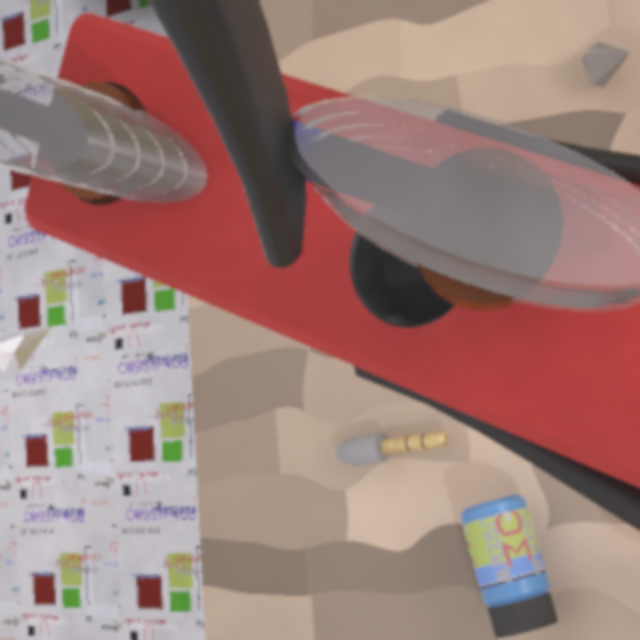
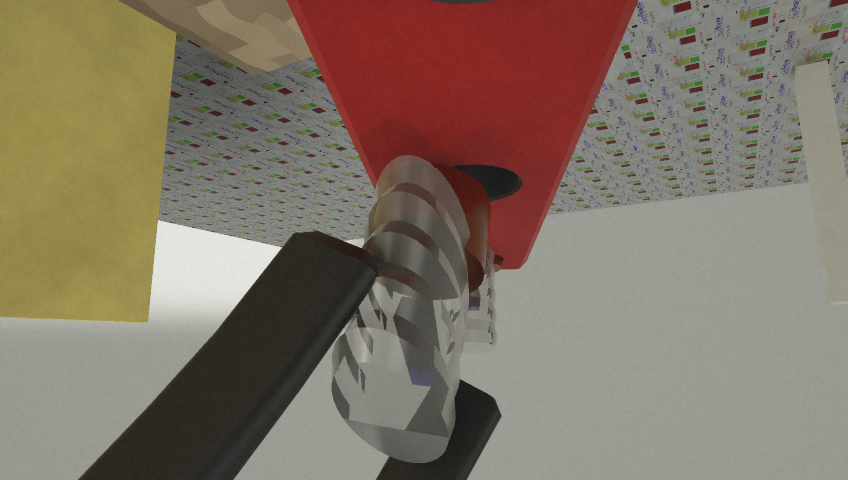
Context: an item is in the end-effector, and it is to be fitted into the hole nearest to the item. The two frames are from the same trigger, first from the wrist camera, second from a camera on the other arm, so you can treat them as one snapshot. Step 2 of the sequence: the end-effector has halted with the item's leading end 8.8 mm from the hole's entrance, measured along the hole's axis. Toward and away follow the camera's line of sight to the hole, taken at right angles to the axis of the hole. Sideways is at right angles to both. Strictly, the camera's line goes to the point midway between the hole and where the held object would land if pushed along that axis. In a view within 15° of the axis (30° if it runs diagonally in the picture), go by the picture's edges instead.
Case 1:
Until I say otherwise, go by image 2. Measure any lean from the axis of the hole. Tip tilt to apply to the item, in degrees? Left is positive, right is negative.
+7°
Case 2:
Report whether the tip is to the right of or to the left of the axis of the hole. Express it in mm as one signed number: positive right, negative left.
-7
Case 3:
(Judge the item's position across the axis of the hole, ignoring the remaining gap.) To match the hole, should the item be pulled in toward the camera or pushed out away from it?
Pushed out
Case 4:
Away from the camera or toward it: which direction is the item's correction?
Away from the camera.
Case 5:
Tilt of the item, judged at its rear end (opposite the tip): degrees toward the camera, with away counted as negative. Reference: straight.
19°
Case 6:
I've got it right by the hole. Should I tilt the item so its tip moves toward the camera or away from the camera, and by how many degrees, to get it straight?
Tip toward the camera, 19°
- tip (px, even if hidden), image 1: (484, 240)
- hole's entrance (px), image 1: (410, 258)
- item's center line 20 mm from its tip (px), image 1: (485, 221)
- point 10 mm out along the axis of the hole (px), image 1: (385, 252)
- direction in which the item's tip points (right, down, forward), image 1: [0.09, -0.09, 0.99]
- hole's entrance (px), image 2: (469, 185)
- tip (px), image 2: (434, 200)
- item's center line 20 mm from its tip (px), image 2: (418, 287)
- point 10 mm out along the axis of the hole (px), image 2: (470, 227)
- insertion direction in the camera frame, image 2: [0.00, -0.96, 0.28]
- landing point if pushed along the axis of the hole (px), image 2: (434, 158)
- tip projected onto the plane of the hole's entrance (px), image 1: (502, 247)
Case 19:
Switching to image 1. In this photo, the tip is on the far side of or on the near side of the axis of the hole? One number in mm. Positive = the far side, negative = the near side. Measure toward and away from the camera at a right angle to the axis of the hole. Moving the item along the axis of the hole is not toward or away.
-16
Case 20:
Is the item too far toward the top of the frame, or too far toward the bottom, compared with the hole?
Too far toward the top
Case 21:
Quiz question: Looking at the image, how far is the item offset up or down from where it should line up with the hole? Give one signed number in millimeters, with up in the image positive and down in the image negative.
+6 mm
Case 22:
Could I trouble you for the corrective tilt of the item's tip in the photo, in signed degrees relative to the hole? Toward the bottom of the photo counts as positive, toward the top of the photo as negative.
-6°
